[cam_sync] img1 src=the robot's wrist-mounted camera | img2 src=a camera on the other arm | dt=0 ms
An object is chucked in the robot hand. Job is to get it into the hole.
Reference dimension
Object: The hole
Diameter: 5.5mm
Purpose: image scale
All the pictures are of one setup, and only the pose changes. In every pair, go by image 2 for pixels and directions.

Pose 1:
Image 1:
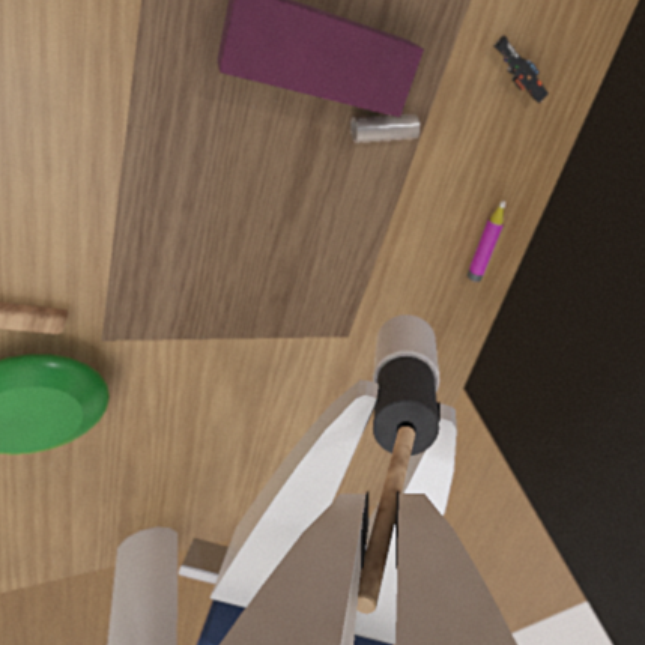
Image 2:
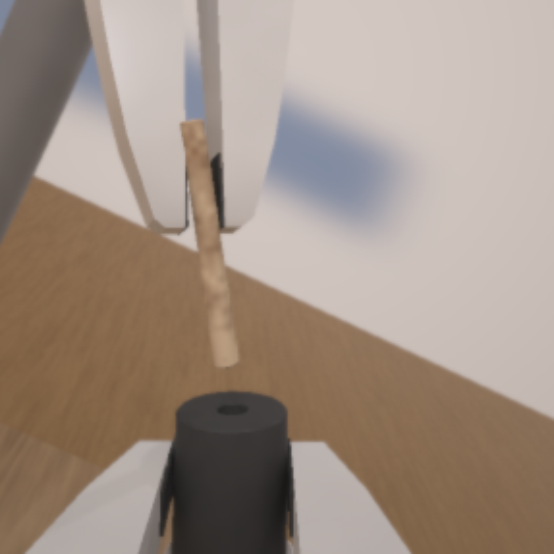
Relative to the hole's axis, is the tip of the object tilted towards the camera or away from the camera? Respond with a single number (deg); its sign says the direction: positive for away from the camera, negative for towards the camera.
3

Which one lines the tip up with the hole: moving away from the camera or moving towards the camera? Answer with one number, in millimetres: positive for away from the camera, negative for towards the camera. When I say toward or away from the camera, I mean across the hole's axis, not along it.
-4.1
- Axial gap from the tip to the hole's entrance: 6.2 mm

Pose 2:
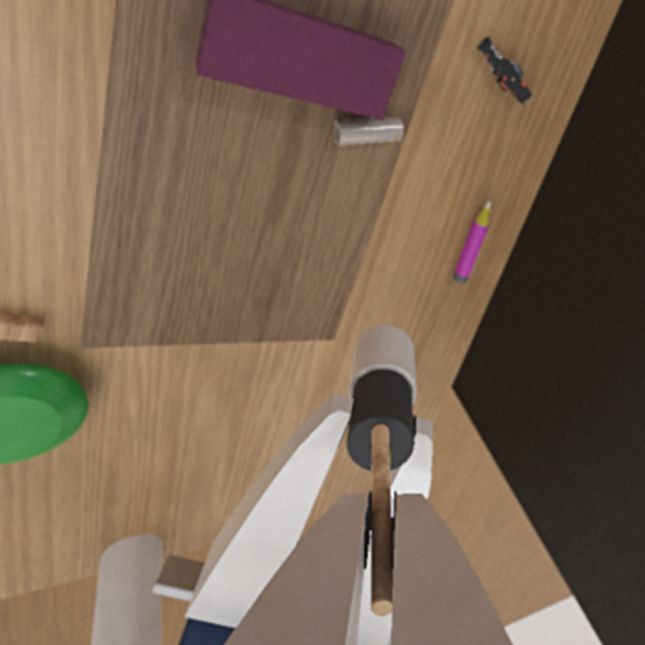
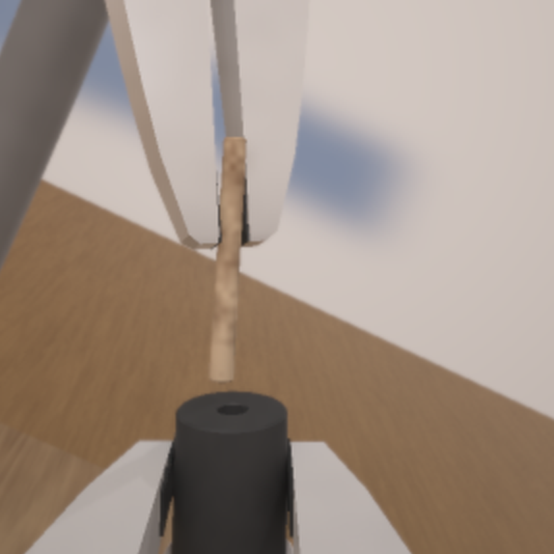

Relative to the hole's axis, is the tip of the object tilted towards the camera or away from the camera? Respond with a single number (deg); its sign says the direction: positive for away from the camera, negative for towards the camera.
0

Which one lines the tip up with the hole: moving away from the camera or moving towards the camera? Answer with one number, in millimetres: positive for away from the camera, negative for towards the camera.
-7.2
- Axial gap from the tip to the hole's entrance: 2.8 mm

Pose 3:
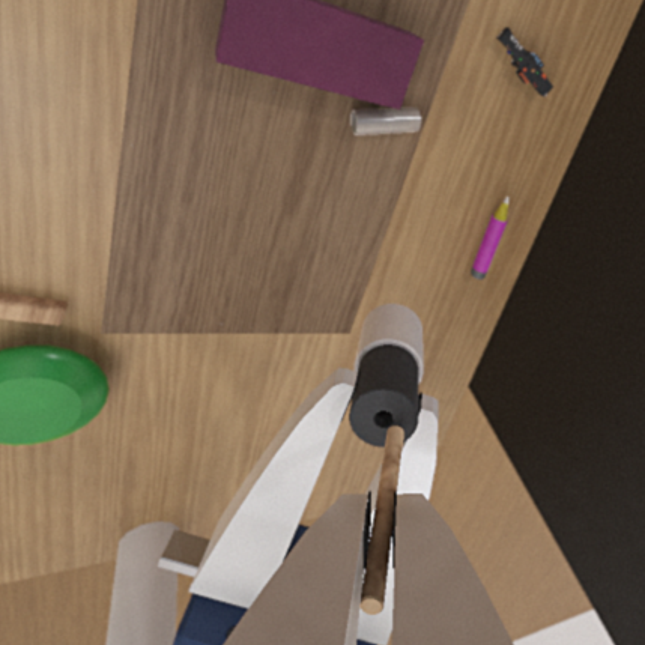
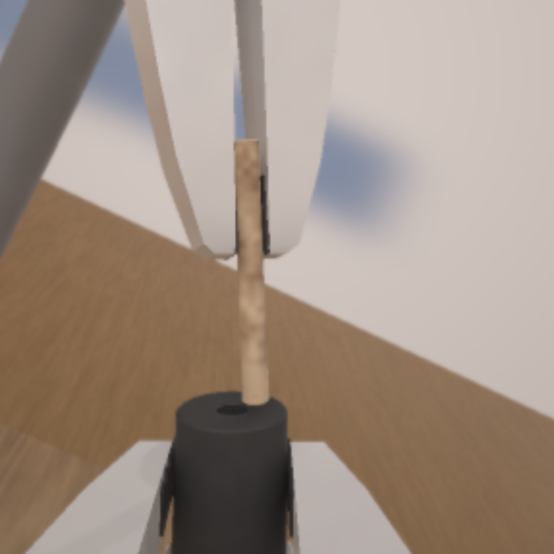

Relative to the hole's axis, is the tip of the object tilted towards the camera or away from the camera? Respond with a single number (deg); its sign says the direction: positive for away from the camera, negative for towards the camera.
1

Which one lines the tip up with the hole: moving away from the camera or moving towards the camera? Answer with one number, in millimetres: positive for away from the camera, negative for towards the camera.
1.5
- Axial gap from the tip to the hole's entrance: 1.7 mm

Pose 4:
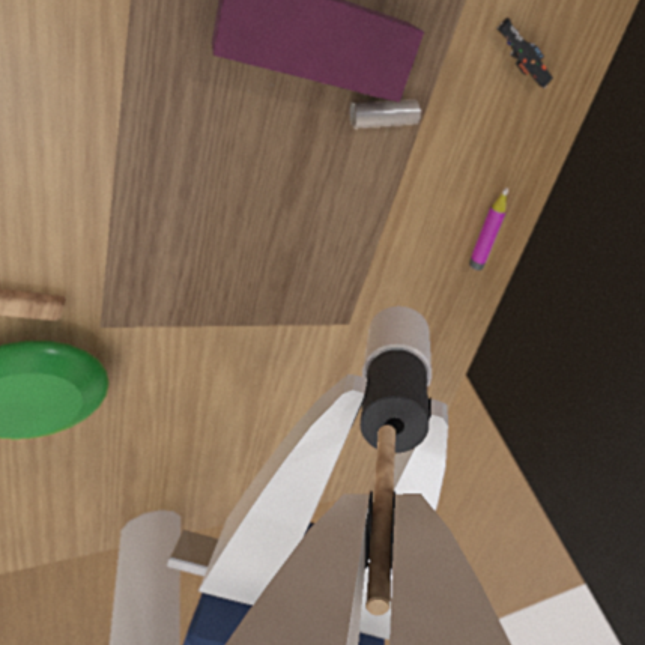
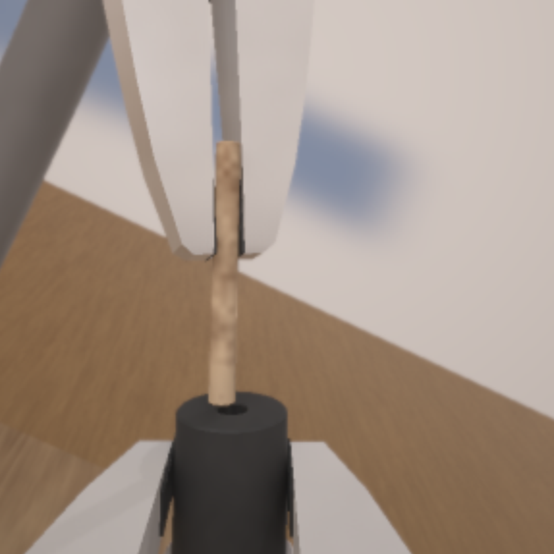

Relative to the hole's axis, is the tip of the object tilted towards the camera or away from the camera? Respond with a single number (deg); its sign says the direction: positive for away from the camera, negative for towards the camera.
-2

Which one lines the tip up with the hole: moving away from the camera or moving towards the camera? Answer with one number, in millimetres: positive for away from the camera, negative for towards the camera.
1.2
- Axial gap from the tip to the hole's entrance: 1.4 mm
